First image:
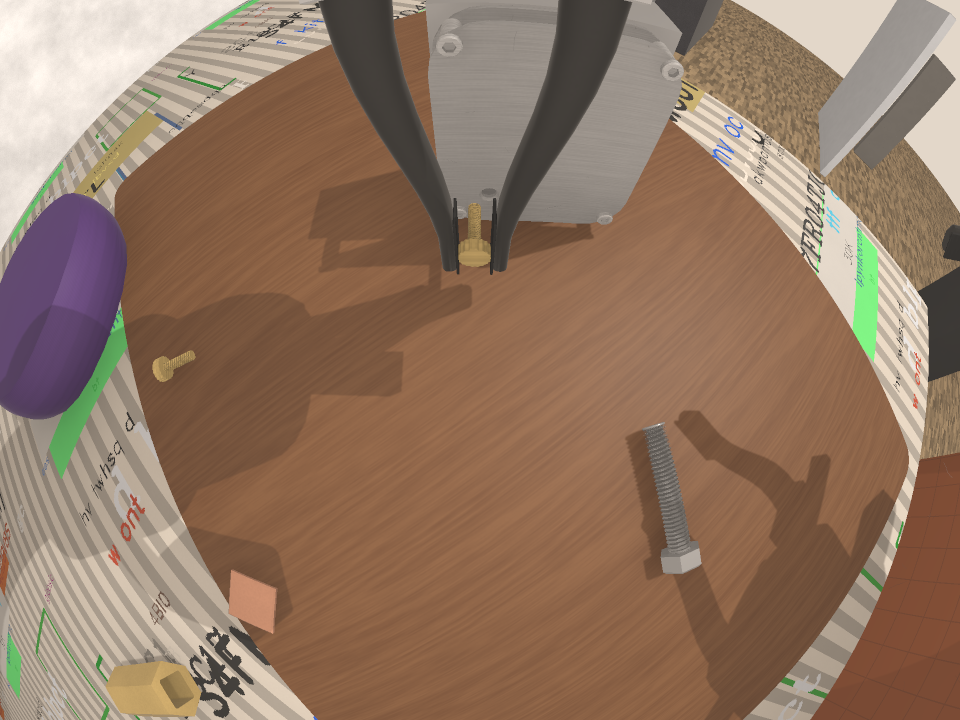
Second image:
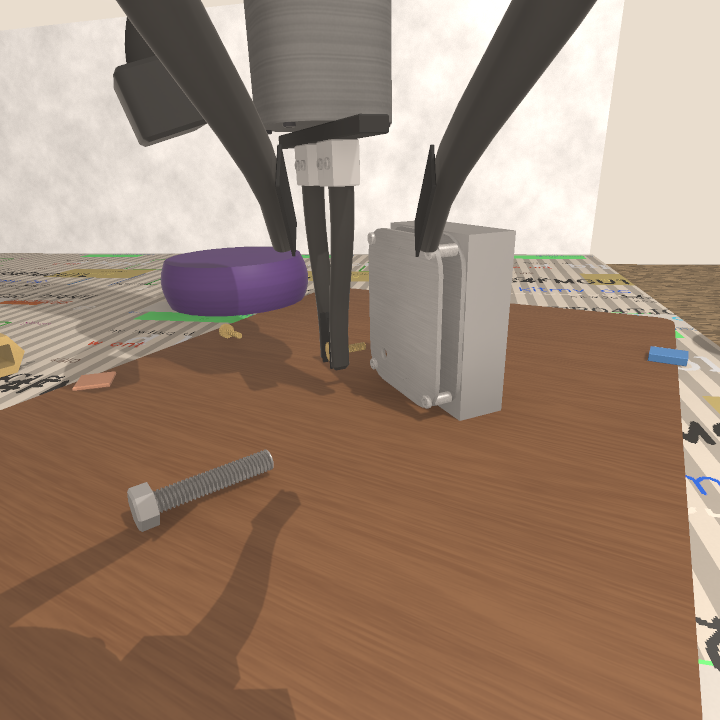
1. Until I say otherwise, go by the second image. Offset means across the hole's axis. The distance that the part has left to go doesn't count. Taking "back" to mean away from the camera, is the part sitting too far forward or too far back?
too far back
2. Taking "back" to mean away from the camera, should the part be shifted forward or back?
forward
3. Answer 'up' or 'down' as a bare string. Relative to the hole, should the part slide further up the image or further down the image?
down
